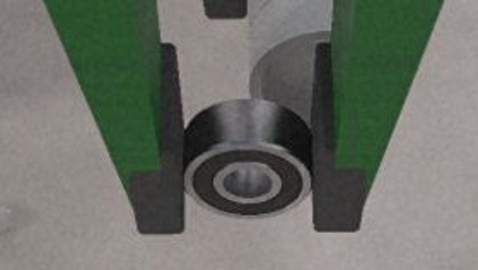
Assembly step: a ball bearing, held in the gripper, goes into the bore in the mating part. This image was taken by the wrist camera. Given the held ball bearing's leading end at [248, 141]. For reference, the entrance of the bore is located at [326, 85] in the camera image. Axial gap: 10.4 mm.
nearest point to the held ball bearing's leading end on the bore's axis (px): [329, 147]
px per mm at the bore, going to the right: 7.1
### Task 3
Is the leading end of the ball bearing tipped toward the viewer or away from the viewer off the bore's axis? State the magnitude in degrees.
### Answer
away, 1 degree
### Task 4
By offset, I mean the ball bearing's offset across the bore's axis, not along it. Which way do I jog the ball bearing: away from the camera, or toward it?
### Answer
away
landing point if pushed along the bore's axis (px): [247, 79]
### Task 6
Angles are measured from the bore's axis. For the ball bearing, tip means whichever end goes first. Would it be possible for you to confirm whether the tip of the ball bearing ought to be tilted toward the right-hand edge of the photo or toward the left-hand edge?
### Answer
It ought to be tilted toward the left-hand edge.
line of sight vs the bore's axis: 51 degrees
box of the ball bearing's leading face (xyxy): [183, 99, 312, 179]
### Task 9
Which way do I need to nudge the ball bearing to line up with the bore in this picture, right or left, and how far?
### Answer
Right, 11 mm
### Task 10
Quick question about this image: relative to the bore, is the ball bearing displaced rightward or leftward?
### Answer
It's displaced leftward.
